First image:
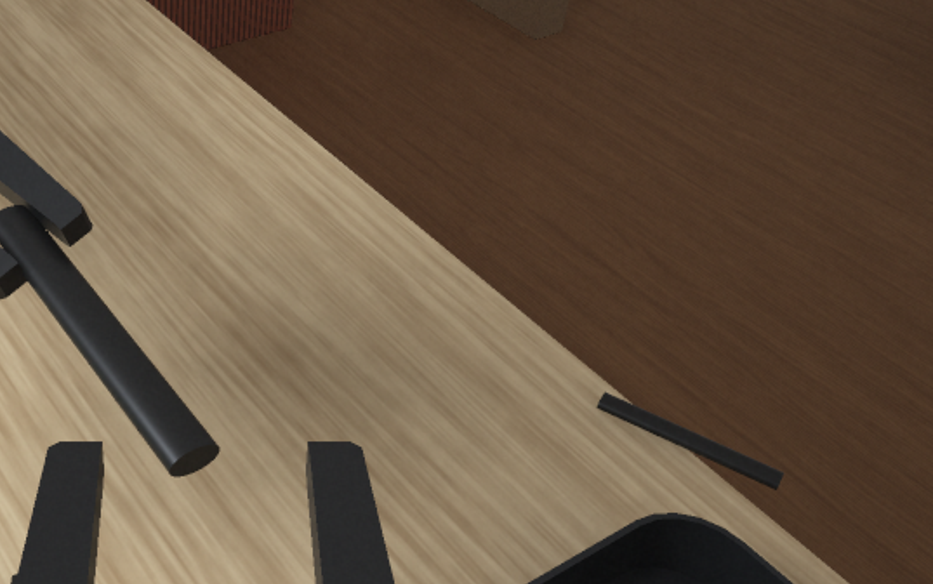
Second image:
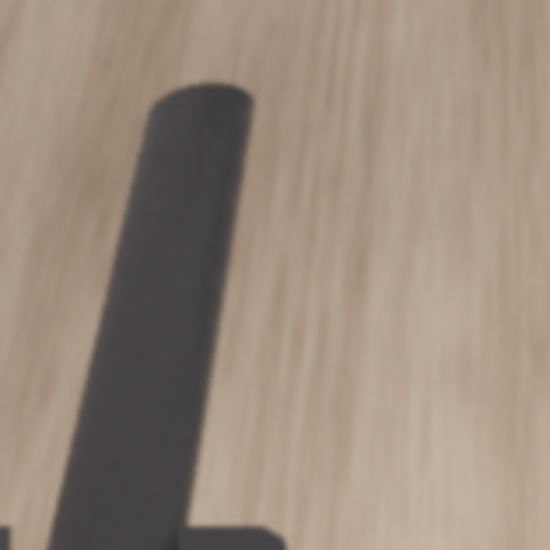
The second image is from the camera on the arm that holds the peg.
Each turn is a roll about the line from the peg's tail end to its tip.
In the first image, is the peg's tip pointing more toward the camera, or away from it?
toward
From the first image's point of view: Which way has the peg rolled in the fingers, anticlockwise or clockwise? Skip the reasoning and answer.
clockwise
